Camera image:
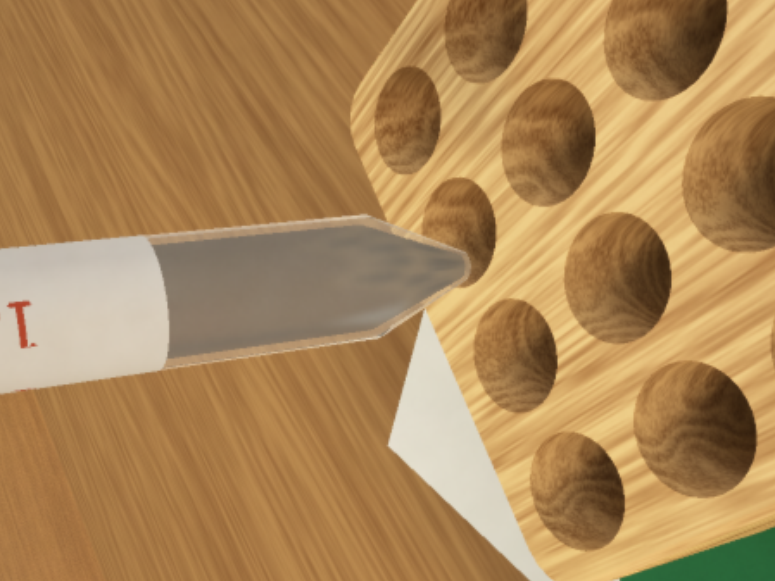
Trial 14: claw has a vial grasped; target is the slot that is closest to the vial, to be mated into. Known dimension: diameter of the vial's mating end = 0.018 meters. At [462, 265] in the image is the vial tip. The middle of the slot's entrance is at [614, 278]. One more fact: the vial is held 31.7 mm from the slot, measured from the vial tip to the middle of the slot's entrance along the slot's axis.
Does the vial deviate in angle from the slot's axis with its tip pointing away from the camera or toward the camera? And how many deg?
Toward, 8 degrees
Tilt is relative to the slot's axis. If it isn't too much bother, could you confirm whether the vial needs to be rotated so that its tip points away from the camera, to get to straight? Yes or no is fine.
Yes
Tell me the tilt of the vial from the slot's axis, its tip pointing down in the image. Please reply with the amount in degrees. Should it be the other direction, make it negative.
-1
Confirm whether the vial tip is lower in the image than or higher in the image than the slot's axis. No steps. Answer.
Higher
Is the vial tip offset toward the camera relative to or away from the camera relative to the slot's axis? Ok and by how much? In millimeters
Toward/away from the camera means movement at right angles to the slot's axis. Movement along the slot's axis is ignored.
Away, 1.4 mm
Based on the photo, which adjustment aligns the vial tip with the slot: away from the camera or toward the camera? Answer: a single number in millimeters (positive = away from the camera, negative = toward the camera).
-1.4
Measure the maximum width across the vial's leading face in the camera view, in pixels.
30 px
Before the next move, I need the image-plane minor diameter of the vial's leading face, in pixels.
17 px
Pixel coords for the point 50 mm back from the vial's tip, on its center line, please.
[143, 304]
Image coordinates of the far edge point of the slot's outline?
[564, 282]
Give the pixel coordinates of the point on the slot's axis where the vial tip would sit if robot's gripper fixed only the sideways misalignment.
[470, 294]
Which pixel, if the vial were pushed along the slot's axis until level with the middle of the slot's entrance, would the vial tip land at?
[606, 253]
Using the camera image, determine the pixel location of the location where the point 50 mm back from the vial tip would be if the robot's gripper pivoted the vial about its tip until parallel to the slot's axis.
[161, 292]
